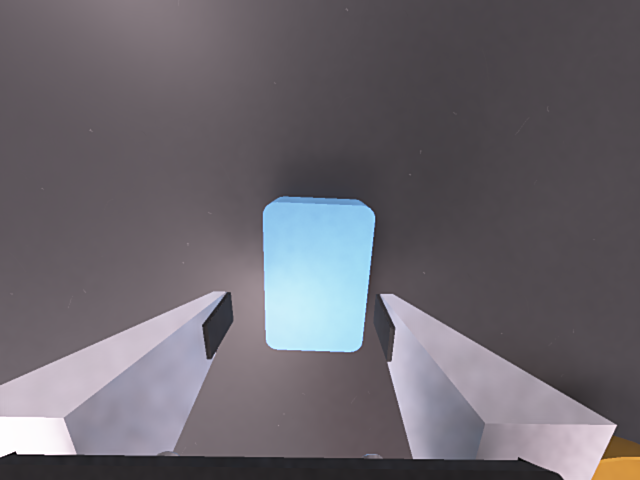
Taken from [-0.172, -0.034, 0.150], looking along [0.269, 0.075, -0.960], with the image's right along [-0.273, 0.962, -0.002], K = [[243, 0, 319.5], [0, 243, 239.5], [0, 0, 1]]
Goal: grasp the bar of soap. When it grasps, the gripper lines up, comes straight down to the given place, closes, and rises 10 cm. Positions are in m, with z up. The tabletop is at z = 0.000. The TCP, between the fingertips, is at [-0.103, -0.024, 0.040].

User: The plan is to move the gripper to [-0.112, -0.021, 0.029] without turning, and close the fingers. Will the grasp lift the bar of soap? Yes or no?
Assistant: No

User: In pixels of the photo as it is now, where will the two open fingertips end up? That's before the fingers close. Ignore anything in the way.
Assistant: [247, 282] and [379, 284]

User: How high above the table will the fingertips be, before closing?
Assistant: 0.029 m
